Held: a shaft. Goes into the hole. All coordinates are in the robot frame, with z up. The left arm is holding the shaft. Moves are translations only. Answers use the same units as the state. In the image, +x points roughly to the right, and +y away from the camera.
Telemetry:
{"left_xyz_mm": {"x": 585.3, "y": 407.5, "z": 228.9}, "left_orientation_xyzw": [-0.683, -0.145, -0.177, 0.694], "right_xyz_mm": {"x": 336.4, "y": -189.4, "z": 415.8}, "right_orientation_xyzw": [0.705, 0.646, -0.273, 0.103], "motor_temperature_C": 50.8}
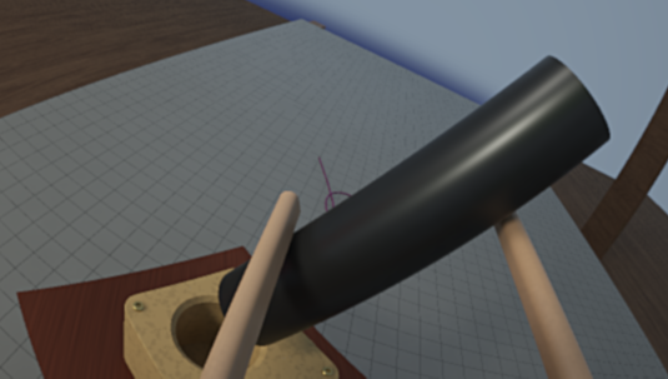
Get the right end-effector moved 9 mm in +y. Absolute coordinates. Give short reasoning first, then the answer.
Now at {"x": 336.4, "y": -189.4, "z": 415.8}
Move by {"x": 0.0, "y": 9.0, "z": 0.0}
x: 336.4 + 0.0 = 336.4
y: -189.4 + 9.0 = -180.4
z: 415.8 + 0.0 = 415.8
=> {"x": 336.4, "y": -180.4, "z": 415.8}
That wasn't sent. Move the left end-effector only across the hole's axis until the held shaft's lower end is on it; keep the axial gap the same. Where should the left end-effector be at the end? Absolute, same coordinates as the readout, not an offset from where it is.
{"x": 578.2, "y": 403.7, "z": 228.9}
